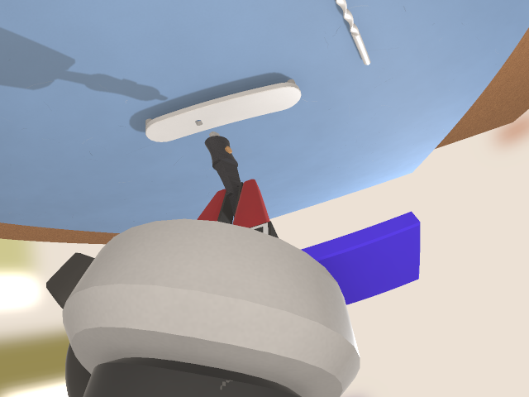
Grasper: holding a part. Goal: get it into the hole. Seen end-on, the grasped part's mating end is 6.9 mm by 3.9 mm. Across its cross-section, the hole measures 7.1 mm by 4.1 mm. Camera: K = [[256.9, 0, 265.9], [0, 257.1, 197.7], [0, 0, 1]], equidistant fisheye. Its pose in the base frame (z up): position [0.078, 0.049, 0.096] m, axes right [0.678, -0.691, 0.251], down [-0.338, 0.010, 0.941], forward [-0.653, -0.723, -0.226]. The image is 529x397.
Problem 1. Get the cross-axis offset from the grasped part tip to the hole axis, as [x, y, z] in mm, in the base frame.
[-9.2, 3.3, 0.0]
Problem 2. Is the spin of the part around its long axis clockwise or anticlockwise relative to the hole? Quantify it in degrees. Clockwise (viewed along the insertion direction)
Hard to tell from this view: probably between 5 deg anticlockwise and 47 deg anticlockwise. A closer look or another angle would help.
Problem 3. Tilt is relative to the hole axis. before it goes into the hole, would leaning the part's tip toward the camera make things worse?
no
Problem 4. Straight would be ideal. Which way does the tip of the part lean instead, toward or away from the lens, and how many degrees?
Away from the lens, 9°
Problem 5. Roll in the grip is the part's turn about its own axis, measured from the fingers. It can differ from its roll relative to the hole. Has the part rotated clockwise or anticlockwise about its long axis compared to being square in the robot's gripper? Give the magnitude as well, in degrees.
Can't tell exactly from this view: probably between 1 deg clockwise and 40 deg anticlockwise. I'd look again from closer, or from another side.
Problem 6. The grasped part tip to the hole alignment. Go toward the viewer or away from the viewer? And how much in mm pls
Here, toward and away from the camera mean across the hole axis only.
5.3 mm away
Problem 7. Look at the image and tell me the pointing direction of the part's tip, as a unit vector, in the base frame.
[-0.19, 0.00, -0.98]
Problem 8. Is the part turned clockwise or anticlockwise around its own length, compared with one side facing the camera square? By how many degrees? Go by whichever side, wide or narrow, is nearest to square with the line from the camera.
Can't tell exactly from this view: probably between 16 deg anticlockwise and 57 deg anticlockwise. A closer look or another angle would help.
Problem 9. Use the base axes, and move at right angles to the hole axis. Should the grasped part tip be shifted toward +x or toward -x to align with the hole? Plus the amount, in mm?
9.2 mm -x
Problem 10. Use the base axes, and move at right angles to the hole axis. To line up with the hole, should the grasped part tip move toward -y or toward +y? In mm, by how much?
3.3 mm +y
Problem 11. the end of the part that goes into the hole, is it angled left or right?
left
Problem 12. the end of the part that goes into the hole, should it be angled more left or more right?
right
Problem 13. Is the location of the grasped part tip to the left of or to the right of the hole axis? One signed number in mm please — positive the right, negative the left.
8.2
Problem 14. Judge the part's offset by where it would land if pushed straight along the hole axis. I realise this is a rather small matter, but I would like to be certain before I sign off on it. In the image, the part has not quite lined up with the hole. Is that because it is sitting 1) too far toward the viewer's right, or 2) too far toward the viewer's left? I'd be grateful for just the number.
1
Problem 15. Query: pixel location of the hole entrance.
(198, 122)
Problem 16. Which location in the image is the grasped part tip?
(214, 134)
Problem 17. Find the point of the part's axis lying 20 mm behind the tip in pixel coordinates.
(223, 160)
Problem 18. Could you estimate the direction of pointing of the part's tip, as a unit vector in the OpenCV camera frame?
[-0.37, -0.86, 0.35]
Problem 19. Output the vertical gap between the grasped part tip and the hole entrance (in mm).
13.8
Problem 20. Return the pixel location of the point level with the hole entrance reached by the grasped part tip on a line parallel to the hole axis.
(210, 115)
